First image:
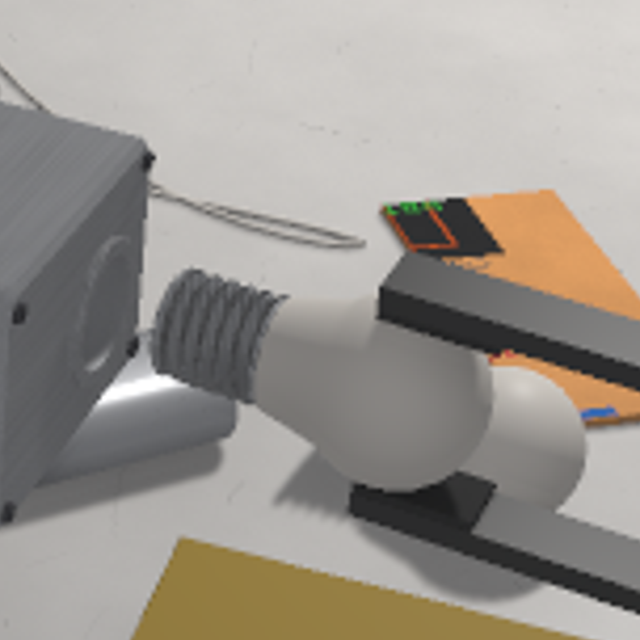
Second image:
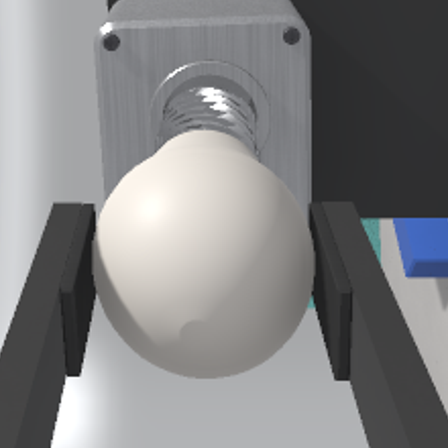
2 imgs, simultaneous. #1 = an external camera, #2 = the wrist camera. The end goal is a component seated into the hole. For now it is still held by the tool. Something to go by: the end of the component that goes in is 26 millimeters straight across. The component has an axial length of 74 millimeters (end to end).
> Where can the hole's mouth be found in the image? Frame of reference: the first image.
[106, 312]
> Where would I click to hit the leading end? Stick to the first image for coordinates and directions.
[174, 321]
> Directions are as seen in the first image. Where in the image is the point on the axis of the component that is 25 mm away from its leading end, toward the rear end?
[275, 353]
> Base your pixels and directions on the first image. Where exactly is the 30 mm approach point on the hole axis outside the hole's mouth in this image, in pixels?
[231, 348]
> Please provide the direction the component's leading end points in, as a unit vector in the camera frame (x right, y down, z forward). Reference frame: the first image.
[-0.88, -0.20, 0.44]
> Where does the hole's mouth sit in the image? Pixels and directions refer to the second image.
[209, 120]
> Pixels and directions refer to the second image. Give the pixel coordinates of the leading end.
[208, 129]
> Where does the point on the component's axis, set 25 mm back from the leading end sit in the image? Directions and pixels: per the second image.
[205, 178]
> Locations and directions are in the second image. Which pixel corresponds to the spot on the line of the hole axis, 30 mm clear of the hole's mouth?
[211, 163]
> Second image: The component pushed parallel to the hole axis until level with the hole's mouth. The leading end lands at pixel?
[207, 109]
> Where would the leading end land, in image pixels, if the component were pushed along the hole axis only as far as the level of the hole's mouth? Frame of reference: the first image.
[112, 303]
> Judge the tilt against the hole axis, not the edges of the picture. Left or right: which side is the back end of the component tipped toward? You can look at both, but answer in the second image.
Left
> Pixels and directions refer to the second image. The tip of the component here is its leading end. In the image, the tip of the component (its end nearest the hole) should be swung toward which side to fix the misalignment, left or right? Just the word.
left
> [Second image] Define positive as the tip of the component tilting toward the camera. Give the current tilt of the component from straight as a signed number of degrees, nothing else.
6
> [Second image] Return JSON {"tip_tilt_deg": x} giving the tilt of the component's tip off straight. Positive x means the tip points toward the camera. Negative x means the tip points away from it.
{"tip_tilt_deg": 6}
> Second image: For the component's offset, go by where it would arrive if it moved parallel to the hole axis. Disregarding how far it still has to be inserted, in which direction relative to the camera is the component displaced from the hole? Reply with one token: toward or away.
toward
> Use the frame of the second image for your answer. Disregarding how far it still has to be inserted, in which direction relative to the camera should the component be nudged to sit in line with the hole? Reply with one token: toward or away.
away
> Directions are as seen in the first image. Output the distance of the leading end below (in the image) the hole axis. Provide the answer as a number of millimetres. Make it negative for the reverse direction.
-2.3
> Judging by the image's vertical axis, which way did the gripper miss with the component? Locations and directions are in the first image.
Up
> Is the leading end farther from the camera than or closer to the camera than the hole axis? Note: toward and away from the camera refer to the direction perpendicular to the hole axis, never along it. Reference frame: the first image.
Farther
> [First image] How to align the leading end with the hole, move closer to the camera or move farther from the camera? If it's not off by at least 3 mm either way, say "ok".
ok
